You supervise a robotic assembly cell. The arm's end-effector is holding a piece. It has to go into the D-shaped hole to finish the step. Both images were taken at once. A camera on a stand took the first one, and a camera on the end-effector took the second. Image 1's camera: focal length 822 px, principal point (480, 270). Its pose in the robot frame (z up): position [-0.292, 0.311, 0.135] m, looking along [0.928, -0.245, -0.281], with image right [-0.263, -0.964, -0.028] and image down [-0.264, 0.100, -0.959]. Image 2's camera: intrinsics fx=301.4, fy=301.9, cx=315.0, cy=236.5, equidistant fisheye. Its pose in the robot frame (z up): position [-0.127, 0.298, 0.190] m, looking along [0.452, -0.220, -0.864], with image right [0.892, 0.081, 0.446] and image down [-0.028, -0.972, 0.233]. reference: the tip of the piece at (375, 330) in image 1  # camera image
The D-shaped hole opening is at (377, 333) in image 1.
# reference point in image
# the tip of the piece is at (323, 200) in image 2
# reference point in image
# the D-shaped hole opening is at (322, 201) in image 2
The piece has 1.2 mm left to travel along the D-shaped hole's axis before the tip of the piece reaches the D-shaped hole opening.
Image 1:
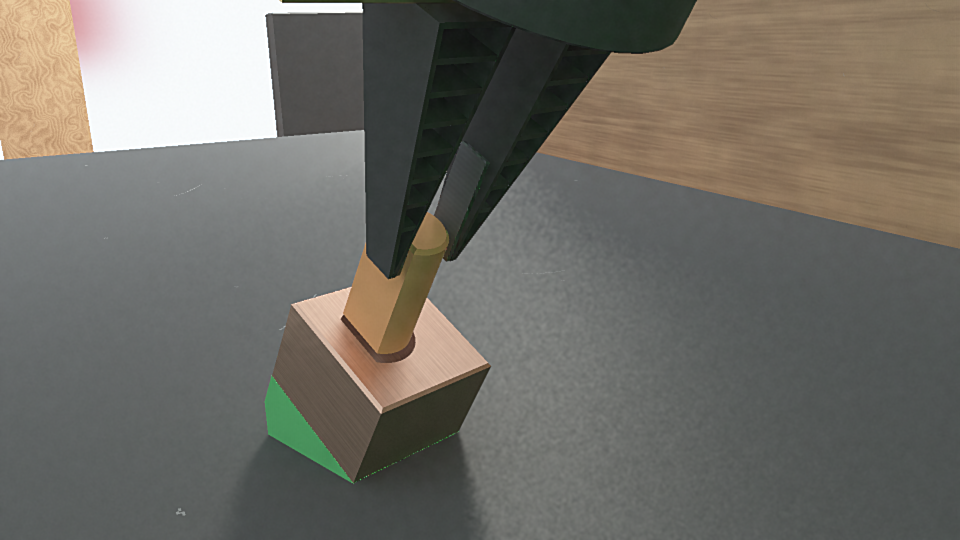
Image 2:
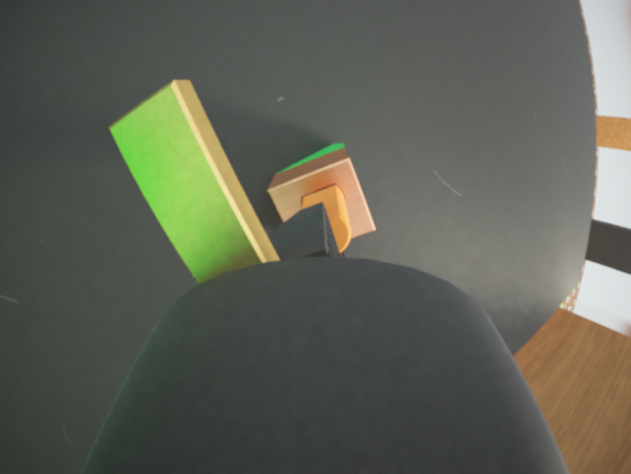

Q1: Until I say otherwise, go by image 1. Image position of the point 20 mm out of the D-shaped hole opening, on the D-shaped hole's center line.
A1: (394, 287)
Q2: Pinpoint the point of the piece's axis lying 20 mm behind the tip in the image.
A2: (391, 283)
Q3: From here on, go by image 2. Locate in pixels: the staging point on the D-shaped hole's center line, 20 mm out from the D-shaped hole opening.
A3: (323, 216)
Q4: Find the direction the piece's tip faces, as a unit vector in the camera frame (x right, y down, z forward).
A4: [0.01, -0.46, 0.89]
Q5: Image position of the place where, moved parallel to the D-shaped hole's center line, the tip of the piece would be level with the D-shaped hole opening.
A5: (323, 200)
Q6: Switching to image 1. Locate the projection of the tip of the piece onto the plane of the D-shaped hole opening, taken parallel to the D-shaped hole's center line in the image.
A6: (374, 332)
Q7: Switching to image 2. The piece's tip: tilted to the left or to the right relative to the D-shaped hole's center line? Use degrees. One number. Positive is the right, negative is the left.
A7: 0
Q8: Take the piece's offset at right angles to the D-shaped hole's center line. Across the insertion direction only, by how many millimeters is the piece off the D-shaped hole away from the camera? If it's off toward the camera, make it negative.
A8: -1.0 mm
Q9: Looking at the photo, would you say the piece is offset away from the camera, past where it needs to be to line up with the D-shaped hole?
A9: No
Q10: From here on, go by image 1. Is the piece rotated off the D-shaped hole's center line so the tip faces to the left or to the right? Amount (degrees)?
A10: 0°
